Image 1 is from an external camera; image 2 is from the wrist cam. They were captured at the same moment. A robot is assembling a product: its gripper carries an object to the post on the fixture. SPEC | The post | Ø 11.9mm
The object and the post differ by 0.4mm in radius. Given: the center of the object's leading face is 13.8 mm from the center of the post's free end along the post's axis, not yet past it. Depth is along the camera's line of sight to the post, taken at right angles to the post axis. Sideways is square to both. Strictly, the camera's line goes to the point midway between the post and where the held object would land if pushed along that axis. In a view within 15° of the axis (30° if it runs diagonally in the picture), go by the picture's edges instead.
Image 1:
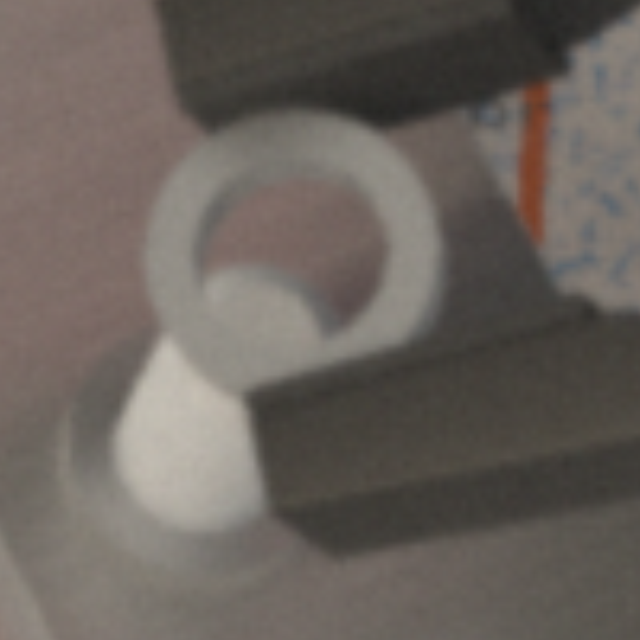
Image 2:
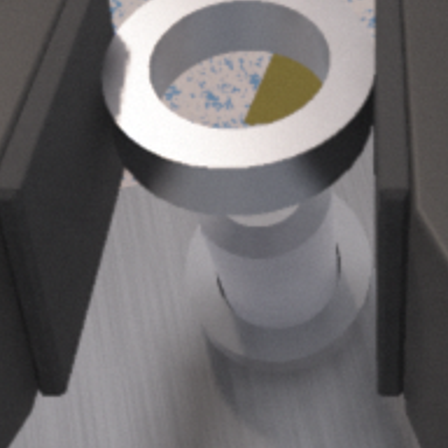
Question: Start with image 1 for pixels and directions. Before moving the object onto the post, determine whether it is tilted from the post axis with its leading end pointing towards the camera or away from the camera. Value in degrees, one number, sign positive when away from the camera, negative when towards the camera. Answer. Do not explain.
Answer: 12

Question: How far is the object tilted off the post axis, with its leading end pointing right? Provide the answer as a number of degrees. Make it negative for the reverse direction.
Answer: 14

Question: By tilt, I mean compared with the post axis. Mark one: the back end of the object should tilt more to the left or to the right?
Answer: right
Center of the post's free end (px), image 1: [262, 339]
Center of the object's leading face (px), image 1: [301, 273]
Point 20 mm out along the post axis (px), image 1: [317, 242]
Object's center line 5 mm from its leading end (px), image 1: [291, 252]
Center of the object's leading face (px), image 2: [244, 112]
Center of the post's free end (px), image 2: [260, 180]
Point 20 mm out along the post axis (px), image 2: [236, 73]
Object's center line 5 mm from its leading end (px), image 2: [239, 63]
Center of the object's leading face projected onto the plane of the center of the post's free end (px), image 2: [259, 181]
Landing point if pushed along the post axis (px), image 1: [263, 339]

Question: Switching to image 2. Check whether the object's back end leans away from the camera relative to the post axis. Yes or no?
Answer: Yes

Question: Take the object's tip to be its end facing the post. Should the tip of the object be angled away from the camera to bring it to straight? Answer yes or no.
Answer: yes
